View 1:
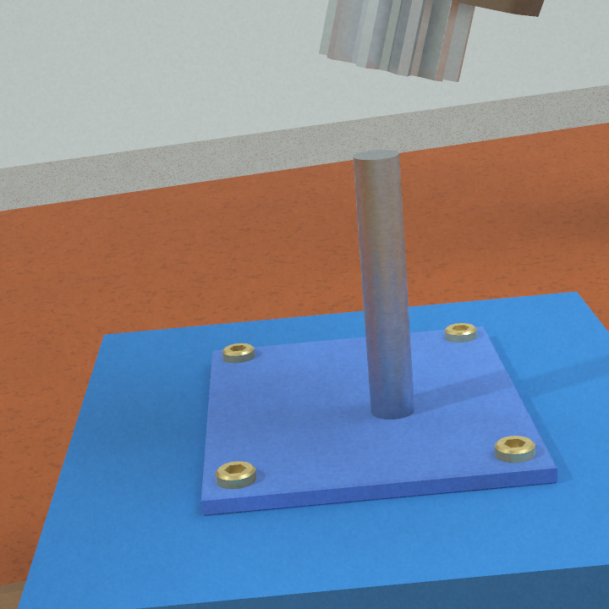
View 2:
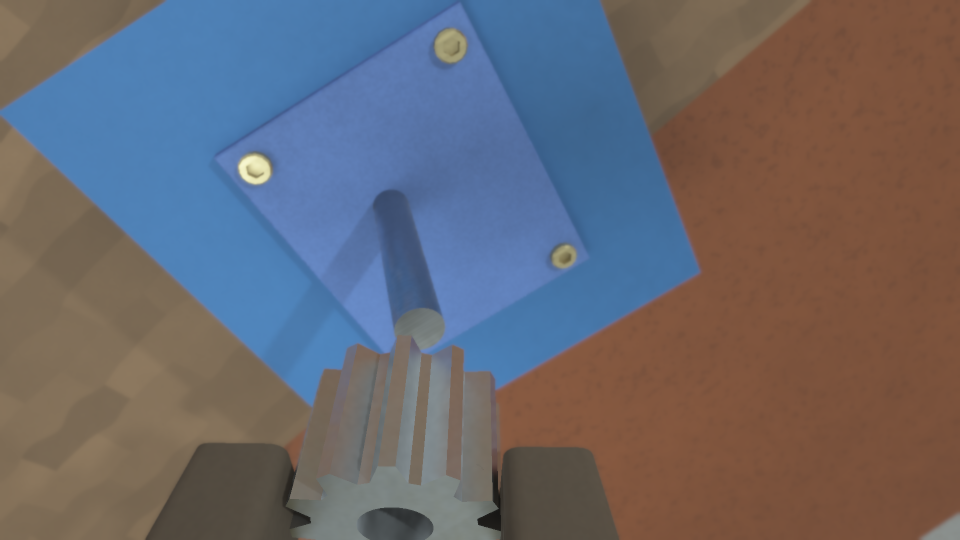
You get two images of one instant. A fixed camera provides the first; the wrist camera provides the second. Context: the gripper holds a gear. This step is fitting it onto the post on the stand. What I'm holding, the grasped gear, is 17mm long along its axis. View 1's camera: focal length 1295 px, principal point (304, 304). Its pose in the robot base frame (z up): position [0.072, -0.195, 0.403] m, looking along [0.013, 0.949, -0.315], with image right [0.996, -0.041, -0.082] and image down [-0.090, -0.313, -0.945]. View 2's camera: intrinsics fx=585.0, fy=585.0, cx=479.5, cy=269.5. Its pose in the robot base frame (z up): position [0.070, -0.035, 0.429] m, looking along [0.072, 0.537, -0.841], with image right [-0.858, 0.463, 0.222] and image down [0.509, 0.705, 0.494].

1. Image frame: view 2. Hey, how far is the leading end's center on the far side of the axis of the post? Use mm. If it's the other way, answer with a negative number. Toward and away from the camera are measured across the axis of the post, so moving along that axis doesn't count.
0
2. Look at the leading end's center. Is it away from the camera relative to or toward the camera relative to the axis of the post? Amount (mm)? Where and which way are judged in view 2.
0 mm
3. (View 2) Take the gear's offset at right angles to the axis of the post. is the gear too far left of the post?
yes
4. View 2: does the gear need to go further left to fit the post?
no
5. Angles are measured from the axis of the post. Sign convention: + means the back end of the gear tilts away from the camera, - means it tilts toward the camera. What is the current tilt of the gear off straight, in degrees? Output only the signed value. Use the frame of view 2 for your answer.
+8
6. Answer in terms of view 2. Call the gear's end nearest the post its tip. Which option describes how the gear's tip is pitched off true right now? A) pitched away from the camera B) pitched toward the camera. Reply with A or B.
B
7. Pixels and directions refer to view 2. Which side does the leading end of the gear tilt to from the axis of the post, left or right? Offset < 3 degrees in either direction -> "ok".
right
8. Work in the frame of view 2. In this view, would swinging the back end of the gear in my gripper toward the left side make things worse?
Yes
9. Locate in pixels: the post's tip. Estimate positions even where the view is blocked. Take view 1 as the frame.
(376, 154)
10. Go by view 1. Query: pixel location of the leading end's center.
(388, 66)
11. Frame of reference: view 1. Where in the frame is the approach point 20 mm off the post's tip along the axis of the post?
(368, 31)
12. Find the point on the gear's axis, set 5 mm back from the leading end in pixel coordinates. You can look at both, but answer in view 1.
(395, 35)
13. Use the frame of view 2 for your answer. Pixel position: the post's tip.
(419, 329)
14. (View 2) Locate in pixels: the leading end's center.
(409, 398)
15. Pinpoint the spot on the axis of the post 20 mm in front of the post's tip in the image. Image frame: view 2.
(442, 426)
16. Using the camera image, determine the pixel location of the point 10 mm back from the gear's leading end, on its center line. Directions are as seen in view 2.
(401, 468)
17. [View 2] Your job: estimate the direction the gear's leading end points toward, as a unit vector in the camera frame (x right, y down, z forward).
[0.00, -0.63, 0.77]
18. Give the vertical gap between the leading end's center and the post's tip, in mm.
14 mm
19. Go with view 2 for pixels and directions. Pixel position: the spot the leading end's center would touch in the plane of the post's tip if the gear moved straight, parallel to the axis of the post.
(398, 332)
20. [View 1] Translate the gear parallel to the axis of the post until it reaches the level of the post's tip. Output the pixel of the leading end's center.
(394, 155)
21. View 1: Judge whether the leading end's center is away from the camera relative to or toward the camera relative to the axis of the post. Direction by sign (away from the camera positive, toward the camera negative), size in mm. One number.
-1
